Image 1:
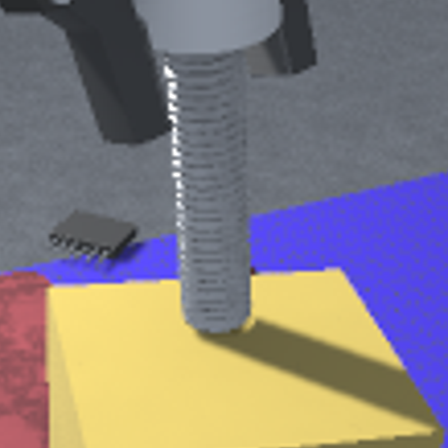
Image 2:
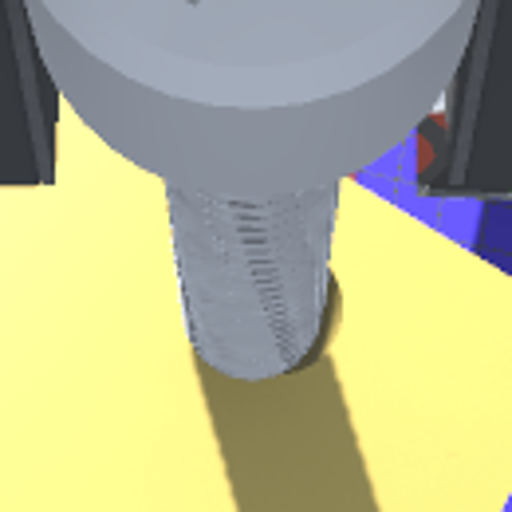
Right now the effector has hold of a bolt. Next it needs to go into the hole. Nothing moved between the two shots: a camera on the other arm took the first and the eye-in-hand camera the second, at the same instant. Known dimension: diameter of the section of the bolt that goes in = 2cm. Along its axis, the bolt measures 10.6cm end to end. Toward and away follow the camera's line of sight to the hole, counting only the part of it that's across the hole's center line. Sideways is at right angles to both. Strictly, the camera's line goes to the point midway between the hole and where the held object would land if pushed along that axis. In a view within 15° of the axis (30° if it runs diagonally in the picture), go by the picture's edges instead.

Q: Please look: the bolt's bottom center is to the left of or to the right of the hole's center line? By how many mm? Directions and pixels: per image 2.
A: left, 2.3 mm
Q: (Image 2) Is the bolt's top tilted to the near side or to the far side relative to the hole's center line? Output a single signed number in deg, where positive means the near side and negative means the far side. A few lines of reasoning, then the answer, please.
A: Bottom at (252, 313)
50 mm back along its center line: (252, 163)
If it were straight, that would be at (323, 157)
The difference has a component of 36.6 px to the near side
At about 8.82 px/mm, that's 36.6 / 8.82 = 4.1 mm
Its top leans asin(4.1 / 50) = 5° that way, so its bottom points to the far side
Answer: 5
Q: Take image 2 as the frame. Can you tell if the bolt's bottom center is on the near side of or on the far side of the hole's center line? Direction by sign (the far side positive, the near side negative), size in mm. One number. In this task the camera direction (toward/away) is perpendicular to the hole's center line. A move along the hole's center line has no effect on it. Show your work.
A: Image 2: bottom at (252, 313), hole at (274, 304)
Image 1: bottom at (216, 311), hole at (219, 316)
Let g be the gap along the axis, d the offset away from image 2's camera, and s the offset to the right in image 2
s ≈ -2.3 mm
In image 2 it looks -2.5 mm out along the axis: 0.37 g + 0.93 d + 0.01 s = -2.5
In image 1 it looks 1.2 mm out along the axis: 0.86 g + 0.49 d + 0.17 s = 1.2
Solving: g = 4.4 mm, d = -4.4 mm
Answer: -4.4
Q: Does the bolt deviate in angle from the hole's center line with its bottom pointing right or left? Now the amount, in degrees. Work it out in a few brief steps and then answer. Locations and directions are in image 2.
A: Bottom at (252, 313)
50 mm back along its center line: (252, 163)
If it were straight, that would be at (323, 157)
The difference has a component of 61.6 px left
At about 9.31 px/mm, that's 61.6 / 9.31 = 6.6 mm
Its top leans asin(6.6 / 50) = 8° that way, so its bottom points right
Answer: right, 8 deg
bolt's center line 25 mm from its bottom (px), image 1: (213, 237)
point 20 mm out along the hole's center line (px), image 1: (224, 254)
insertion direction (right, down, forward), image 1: [-0.04, 0.90, 0.43]
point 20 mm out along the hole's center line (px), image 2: (299, 252)
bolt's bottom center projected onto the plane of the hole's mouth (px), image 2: (247, 323)
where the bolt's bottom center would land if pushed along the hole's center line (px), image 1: (215, 325)
